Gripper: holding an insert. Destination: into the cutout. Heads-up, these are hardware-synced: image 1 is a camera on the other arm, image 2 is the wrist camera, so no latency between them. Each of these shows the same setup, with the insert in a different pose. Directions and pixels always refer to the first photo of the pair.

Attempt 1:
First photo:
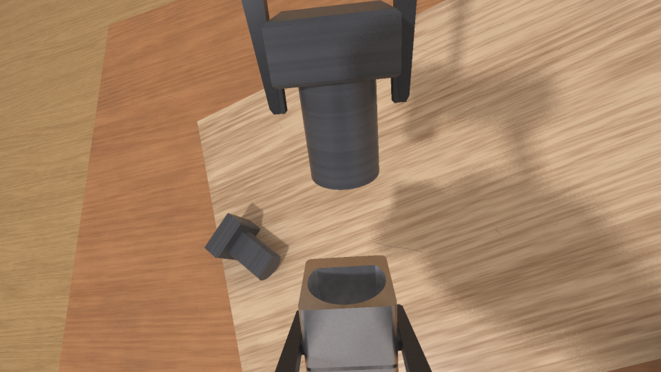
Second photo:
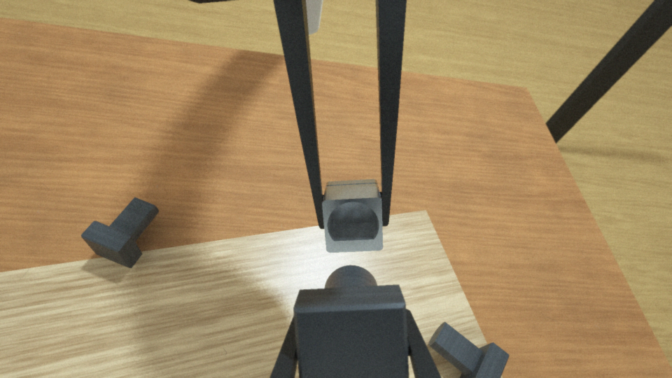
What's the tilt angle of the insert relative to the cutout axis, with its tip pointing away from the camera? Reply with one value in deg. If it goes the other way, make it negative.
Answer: 13
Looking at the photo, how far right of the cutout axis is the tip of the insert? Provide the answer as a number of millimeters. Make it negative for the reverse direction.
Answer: 2.0
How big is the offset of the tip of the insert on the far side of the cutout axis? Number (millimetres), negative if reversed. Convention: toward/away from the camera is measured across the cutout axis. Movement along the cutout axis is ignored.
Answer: 14.3
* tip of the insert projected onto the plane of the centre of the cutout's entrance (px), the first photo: (350, 255)
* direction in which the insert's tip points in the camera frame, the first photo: [0.10, 0.85, 0.51]

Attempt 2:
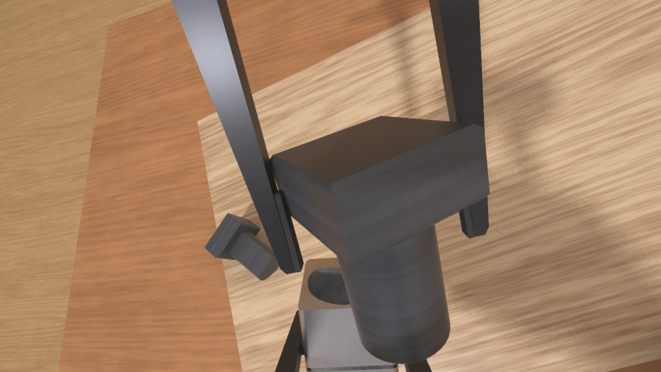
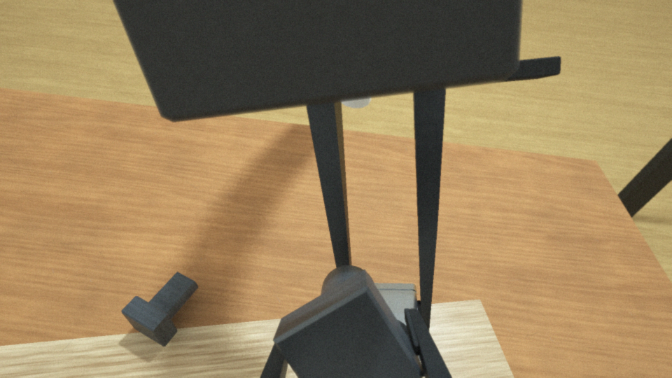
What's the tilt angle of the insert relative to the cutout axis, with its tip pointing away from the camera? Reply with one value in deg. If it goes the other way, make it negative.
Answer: 4
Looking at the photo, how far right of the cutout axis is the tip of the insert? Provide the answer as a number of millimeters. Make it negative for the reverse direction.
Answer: 14.4
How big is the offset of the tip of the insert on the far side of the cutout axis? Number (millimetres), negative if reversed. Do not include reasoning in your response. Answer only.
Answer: -22.6
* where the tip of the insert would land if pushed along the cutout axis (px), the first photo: (403, 332)
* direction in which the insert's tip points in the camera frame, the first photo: [0.24, 0.90, 0.35]

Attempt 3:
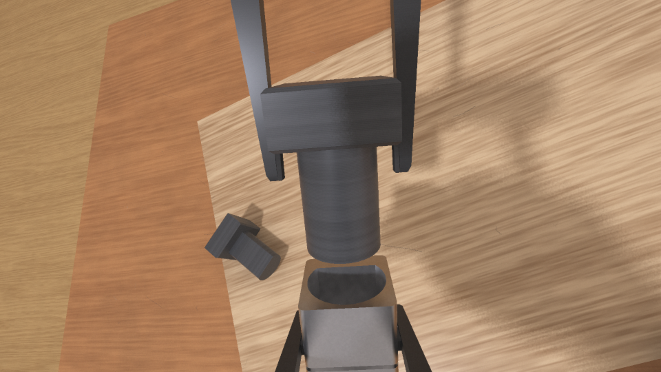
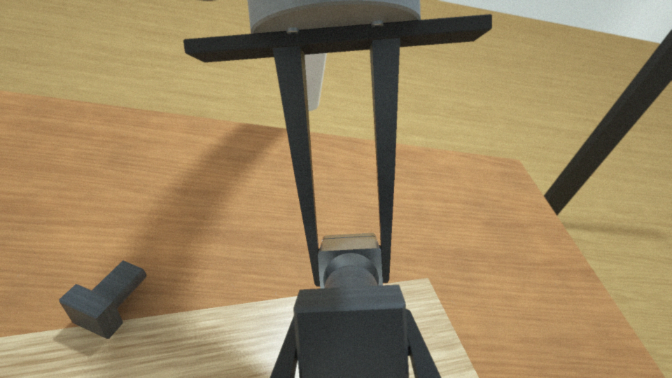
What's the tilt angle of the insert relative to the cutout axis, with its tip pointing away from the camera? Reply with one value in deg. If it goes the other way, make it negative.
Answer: 0
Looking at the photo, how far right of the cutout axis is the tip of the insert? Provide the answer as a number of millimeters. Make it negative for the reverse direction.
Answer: 0.0
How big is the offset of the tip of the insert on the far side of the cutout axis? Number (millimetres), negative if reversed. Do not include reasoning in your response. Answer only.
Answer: 0.0
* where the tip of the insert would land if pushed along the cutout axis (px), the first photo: (346, 279)
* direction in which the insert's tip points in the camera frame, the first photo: [0.08, 0.95, 0.31]

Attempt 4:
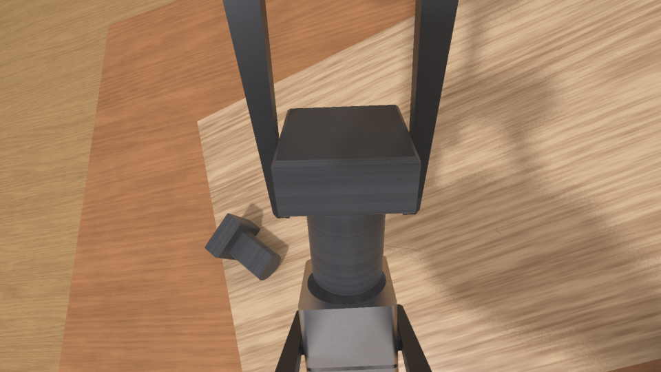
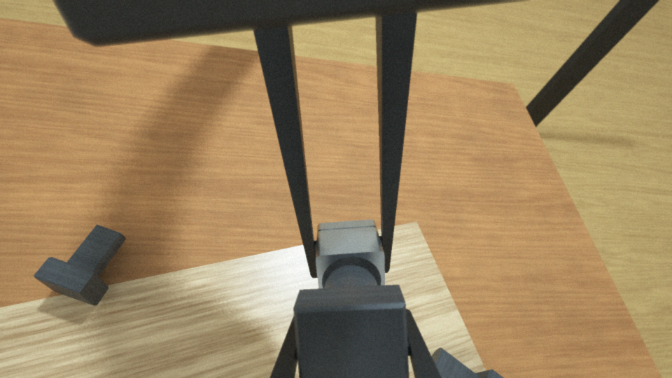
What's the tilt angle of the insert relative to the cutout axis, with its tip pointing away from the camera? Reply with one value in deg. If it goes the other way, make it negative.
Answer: 16
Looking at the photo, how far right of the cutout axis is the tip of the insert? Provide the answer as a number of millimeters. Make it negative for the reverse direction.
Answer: 0.5
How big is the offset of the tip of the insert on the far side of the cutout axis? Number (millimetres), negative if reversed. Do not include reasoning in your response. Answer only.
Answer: 2.1
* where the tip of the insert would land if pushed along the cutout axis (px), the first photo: (347, 275)
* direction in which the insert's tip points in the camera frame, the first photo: [0.04, 0.83, 0.56]

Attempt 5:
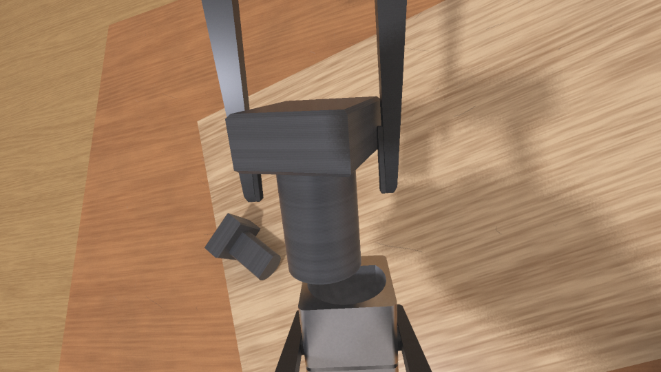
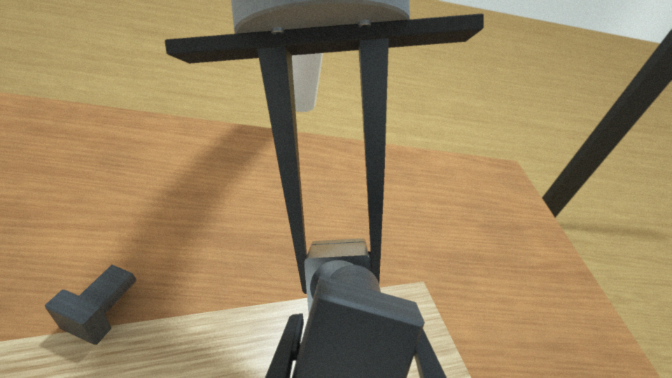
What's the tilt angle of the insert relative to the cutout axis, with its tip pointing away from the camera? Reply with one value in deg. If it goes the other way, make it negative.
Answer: 0
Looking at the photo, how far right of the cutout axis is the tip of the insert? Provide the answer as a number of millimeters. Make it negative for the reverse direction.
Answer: -6.0
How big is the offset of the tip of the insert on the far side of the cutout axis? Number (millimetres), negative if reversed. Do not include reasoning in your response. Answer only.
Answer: -0.8
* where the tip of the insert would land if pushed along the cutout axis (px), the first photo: (326, 282)
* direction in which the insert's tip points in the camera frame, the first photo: [0.08, 0.95, 0.31]

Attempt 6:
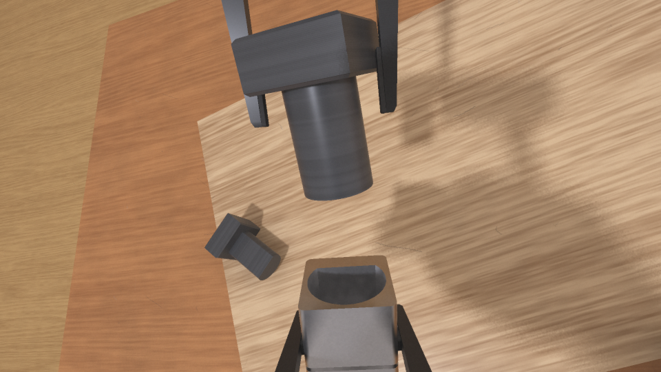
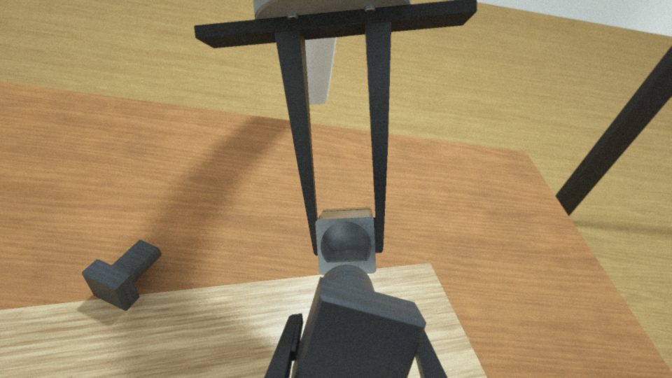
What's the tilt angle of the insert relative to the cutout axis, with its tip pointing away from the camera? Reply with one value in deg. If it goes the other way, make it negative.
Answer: -1
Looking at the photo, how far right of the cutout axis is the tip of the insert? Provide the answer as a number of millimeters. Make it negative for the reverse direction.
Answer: -0.2
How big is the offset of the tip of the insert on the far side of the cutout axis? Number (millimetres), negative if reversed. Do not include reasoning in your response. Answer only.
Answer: 10.5
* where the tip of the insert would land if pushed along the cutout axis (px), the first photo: (344, 261)
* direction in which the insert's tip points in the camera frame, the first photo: [0.19, 0.94, 0.29]
